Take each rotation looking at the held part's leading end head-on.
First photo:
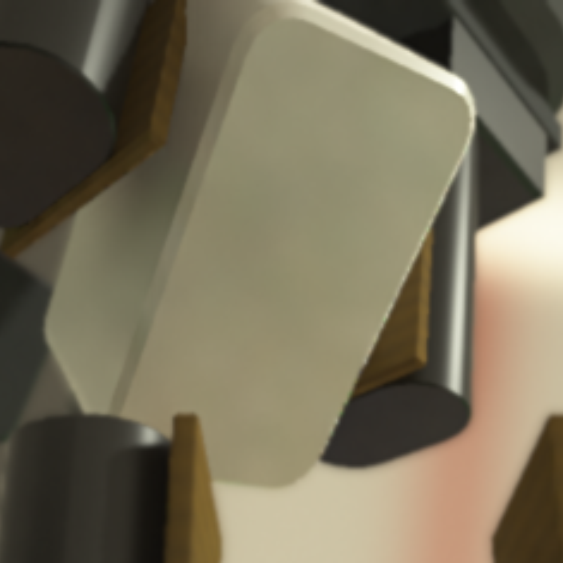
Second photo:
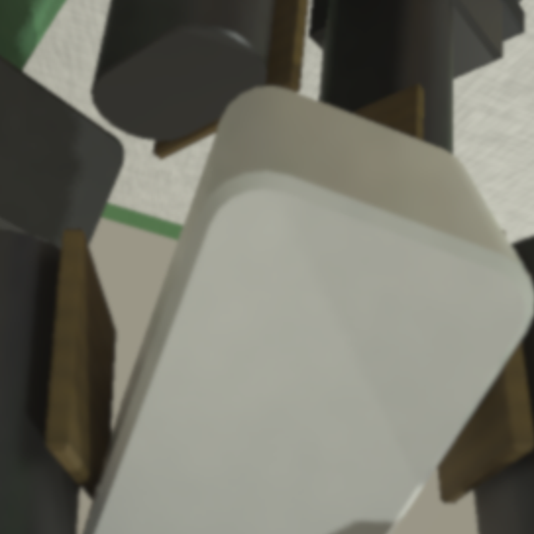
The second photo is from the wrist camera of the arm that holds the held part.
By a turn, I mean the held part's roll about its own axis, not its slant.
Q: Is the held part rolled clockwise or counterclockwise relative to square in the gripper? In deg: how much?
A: 20 degrees counterclockwise
